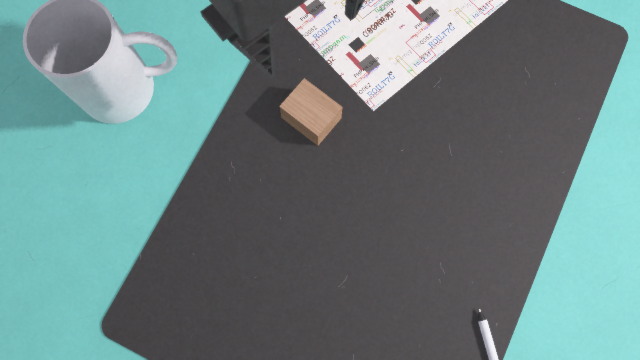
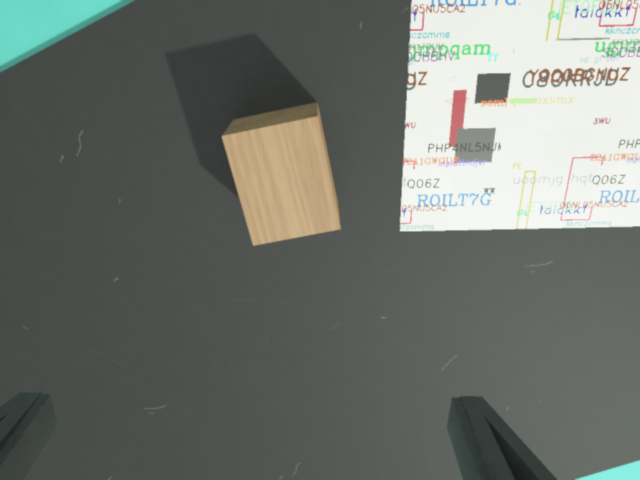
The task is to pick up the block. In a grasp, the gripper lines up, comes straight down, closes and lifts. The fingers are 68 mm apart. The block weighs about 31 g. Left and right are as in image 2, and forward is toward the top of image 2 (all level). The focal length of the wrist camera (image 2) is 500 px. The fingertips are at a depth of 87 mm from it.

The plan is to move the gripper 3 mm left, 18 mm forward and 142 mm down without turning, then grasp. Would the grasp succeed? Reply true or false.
true
